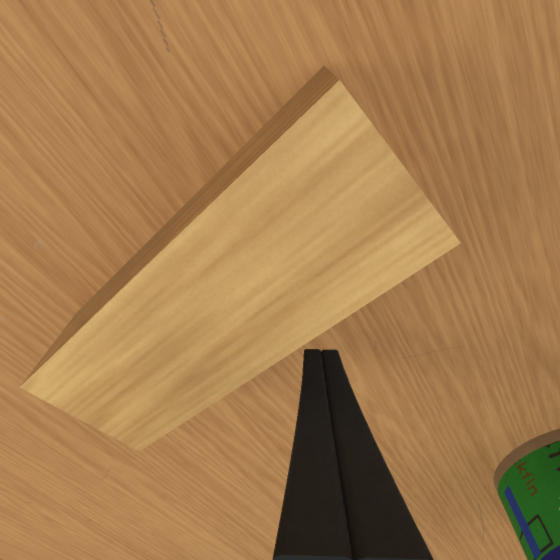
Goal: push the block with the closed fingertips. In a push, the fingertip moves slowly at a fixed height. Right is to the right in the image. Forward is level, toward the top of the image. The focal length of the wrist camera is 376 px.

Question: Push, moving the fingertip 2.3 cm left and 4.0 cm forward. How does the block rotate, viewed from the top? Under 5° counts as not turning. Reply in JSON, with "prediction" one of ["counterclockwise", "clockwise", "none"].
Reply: {"prediction": "counterclockwise"}

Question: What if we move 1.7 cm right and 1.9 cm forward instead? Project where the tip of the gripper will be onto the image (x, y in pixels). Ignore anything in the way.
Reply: (375, 319)
